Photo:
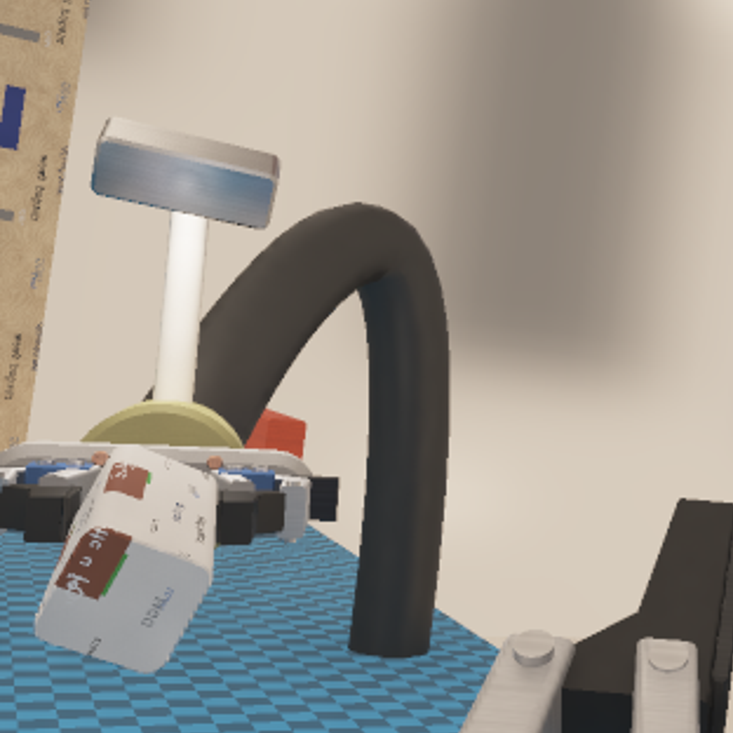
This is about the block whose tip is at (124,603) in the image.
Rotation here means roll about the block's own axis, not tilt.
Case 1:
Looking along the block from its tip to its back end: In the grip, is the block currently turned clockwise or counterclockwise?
clockwise
